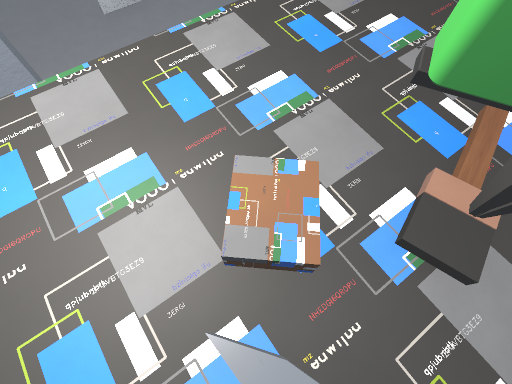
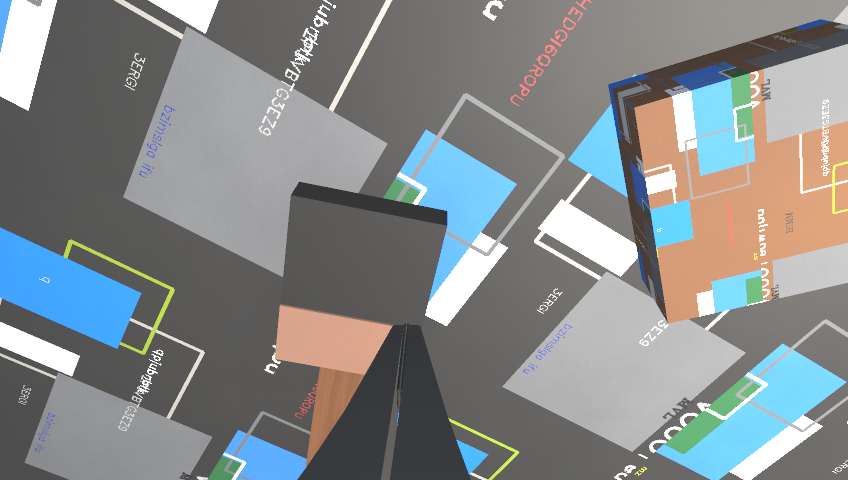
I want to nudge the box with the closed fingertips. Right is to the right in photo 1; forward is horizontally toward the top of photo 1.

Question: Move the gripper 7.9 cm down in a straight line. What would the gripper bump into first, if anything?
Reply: The paintbrush
